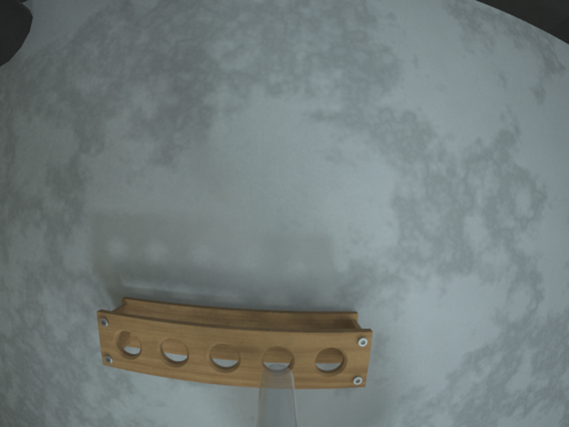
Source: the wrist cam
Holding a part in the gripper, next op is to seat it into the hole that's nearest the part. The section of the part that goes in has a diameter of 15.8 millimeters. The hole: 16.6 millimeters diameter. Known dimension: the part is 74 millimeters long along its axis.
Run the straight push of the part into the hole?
Yes. It's lined up and straight, so slide it straight in.
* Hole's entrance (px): [276, 361]
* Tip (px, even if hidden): [277, 377]
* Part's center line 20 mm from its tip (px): [276, 399]
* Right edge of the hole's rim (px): [292, 361]
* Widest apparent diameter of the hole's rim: 31 px
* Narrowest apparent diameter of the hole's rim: 26 px
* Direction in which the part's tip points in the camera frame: [-0.02, 0.01, 1.00]
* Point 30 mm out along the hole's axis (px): [276, 390]
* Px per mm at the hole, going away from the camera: 1.6
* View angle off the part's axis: 29.9°
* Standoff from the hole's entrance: 18.2 mm
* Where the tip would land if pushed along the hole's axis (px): [277, 360]
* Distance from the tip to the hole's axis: 0.4 mm
